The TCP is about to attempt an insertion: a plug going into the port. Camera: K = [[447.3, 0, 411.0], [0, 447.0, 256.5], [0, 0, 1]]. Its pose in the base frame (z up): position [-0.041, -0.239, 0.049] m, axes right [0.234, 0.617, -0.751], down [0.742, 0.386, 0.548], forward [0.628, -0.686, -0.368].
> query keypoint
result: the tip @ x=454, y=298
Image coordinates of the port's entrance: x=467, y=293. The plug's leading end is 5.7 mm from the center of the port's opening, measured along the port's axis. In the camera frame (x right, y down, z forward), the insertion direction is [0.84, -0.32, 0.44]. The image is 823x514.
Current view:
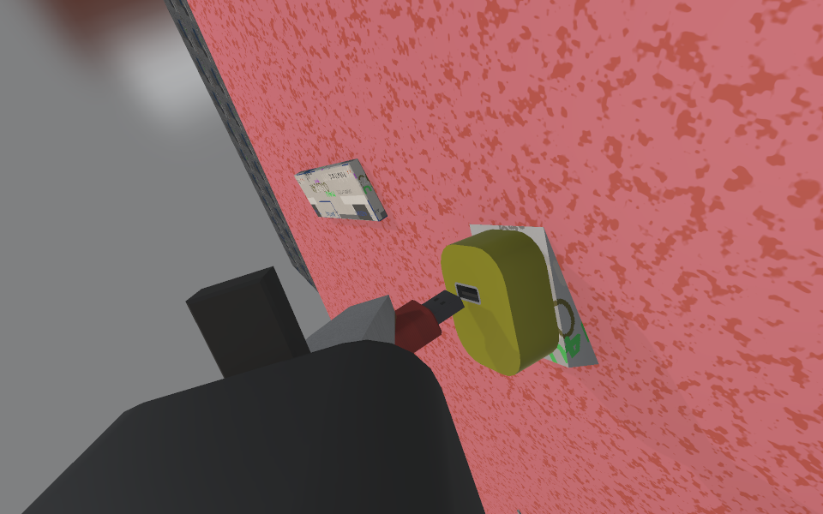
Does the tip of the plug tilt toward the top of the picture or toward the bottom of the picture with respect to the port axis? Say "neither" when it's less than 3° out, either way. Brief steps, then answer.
Tip at x=454, y=298
20 mm back along its center line: x=408, y=328
If it were straight, that would be at x=407, y=319
The difference has a component of 8.3 px toward the bottom of the picture
At about 2.93 px/mm, that's 8.3 / 2.93 = 2.8 mm
Its rear end leans asin(2.8 / 20) = 8° that way, so its tip points toward the top of the picture
So: up
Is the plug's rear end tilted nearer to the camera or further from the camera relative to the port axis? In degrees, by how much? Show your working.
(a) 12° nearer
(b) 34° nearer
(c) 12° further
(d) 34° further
If it were straight, the plug would be seen about 61° from end-on
It's seen about 73° from end-on
Its rear end leans 73 - 61 = 12° further from the camera, so its tip points nearer to the camera
So: c
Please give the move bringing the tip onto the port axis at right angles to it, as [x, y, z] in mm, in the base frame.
[0.2, 0.2, 0.1]
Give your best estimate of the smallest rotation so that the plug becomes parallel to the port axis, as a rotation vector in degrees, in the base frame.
[-3, -14, -2]
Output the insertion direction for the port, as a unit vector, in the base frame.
[0.23, 0.09, -0.97]
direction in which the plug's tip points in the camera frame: [0.83, -0.50, 0.26]
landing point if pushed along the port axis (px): x=467, y=292
